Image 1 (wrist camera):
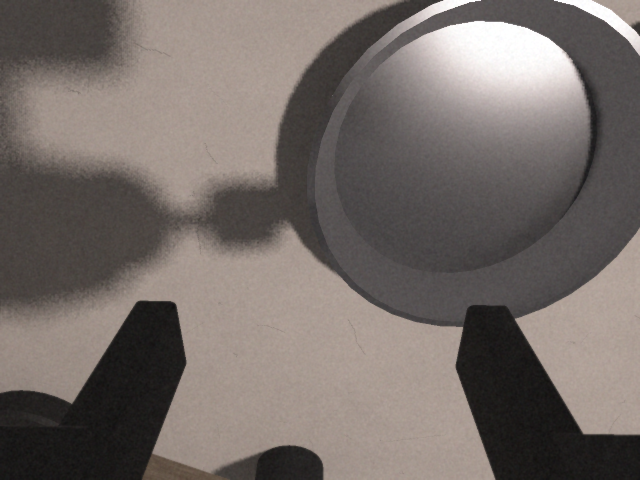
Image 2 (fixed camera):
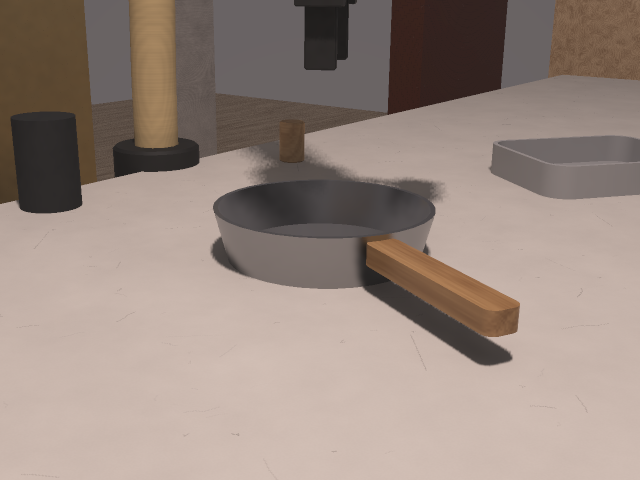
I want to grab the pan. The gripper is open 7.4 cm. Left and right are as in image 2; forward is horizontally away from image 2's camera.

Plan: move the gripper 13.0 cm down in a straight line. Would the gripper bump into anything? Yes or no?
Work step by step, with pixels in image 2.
Path of the gripper's tip: (327, 64) to (324, 229)
Height above the table: 12.7 cm to -0.3 cm
After 12.4 cm, a finger hits the pan at (332, 236).
Answer: Yes
